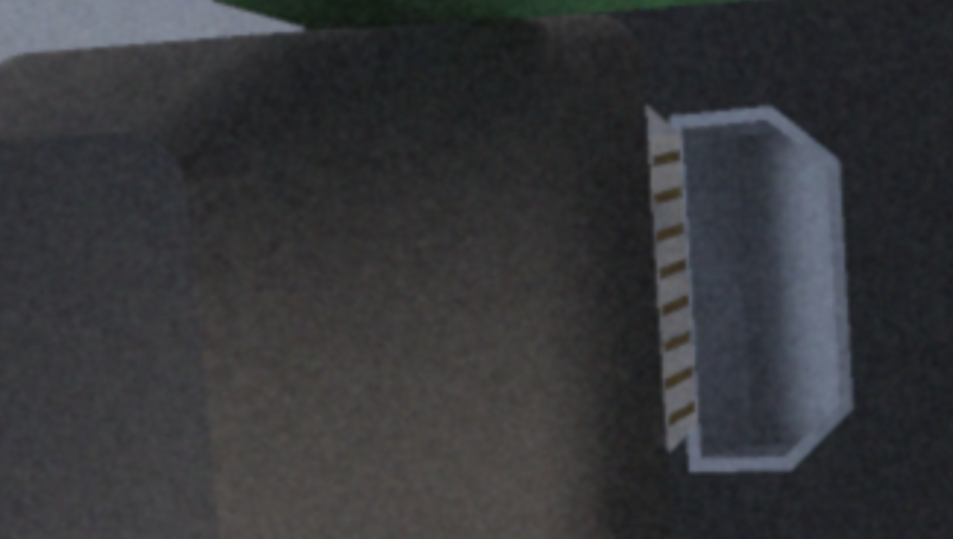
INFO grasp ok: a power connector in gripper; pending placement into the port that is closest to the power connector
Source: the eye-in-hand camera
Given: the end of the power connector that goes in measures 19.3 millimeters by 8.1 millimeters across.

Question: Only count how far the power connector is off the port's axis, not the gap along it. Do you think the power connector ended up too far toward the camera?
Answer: Yes
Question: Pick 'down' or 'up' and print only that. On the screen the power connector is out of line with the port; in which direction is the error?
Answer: up
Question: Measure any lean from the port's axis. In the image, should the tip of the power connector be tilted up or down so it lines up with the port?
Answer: down
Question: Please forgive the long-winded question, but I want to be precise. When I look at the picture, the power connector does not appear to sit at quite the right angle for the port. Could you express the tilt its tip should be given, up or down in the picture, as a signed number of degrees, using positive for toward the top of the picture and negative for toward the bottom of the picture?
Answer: -7°
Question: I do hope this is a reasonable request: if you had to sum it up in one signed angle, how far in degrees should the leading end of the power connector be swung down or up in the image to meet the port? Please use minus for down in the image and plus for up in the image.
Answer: -7°
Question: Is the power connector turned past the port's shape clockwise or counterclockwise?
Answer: clockwise
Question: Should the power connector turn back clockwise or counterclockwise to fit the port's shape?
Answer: counterclockwise
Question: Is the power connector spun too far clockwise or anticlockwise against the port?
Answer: clockwise
